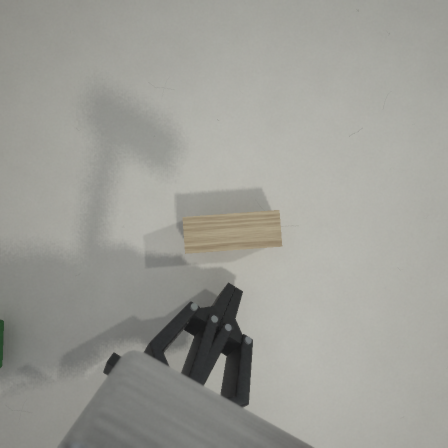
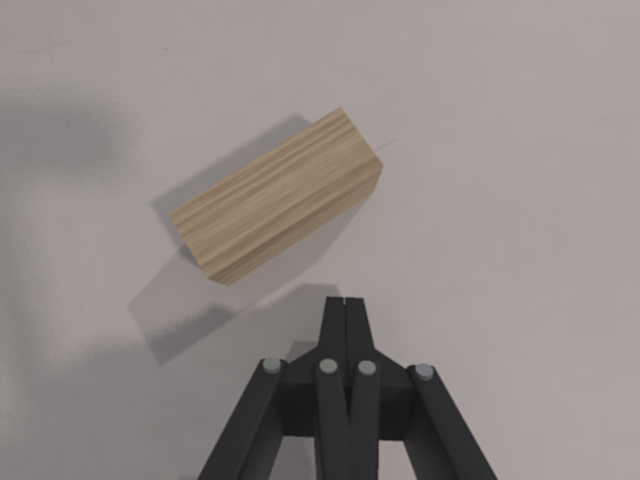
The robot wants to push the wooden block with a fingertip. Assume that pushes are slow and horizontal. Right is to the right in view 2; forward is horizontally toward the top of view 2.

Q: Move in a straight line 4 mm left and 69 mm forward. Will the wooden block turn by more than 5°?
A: Yes
